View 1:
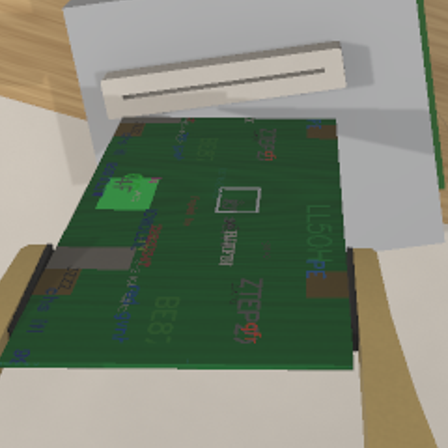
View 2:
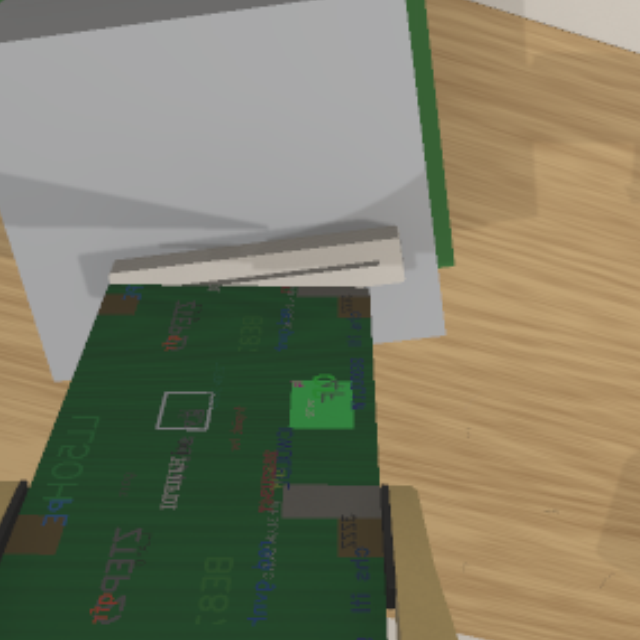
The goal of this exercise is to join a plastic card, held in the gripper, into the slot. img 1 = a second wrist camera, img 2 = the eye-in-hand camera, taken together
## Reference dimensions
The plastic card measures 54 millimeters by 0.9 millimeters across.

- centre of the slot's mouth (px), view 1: [223, 84]
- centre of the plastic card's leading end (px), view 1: [229, 119]
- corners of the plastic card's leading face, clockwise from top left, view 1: [128, 116], [330, 118], [330, 121], [128, 119]
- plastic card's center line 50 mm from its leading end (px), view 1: [205, 231]
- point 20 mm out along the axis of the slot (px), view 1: [214, 116]
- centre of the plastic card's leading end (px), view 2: [239, 286]
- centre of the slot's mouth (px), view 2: [256, 278]
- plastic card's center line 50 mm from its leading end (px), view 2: [210, 458]
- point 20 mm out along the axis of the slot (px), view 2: [249, 332]
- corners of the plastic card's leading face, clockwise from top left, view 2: [115, 283], [362, 286], [362, 290], [116, 287]
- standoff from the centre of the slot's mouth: 11 mm
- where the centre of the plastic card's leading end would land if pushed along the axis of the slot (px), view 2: [244, 259]
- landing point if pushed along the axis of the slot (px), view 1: [233, 101]
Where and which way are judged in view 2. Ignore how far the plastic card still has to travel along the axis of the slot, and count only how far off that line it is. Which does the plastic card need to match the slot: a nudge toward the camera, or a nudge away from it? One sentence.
It needs a nudge away from the camera.
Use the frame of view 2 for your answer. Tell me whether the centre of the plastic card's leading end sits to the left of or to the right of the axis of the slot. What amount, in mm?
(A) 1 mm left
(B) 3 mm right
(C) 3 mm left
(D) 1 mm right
C
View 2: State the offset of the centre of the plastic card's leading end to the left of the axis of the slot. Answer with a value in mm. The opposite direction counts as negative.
3
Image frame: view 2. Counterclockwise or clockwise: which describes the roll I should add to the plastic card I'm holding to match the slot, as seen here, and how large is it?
Counterclockwise, 9°.
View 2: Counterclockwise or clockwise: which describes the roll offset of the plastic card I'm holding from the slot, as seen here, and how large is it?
Clockwise, 9°.
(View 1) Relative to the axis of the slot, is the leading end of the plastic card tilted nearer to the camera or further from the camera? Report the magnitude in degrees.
0 degrees
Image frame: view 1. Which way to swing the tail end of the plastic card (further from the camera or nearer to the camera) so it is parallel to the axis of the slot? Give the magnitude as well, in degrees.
0 degrees
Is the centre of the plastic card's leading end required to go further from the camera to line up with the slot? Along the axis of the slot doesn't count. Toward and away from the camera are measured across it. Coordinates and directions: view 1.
no
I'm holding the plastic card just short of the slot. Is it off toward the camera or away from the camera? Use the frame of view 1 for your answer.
It's off away from the camera.
